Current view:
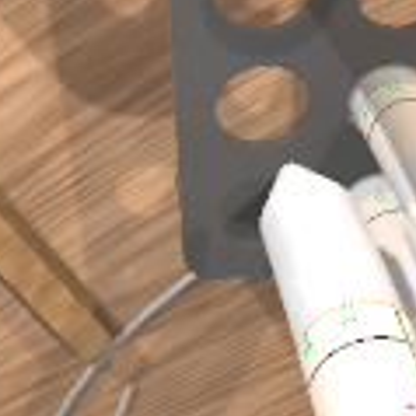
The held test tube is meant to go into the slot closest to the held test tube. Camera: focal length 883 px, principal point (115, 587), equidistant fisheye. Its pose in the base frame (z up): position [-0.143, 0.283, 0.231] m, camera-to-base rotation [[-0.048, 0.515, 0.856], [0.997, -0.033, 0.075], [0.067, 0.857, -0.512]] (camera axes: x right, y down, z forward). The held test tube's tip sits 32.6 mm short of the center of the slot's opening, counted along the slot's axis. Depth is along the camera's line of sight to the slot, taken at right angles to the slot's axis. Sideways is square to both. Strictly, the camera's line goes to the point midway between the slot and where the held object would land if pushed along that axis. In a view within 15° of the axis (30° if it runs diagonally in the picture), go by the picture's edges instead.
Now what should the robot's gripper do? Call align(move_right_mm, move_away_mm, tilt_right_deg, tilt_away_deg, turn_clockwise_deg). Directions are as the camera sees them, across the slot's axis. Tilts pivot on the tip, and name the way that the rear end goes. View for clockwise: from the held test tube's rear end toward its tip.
align(0.0, 0.1, 0, 0, 0)
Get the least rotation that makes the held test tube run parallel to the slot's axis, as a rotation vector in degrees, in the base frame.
[0, 0, 0]
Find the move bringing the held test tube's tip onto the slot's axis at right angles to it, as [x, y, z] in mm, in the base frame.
[0.1, 0.0, 0.0]
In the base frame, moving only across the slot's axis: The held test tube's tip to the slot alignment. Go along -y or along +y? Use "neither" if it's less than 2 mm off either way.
neither
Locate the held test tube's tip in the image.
(290, 173)
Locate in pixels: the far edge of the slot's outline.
(279, 145)
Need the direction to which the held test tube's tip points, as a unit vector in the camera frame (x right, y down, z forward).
[-0.07, -0.85, 0.52]
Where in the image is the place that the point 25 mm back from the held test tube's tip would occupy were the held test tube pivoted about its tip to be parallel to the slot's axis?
(315, 234)
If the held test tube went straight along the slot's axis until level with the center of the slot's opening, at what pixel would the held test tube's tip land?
(264, 108)
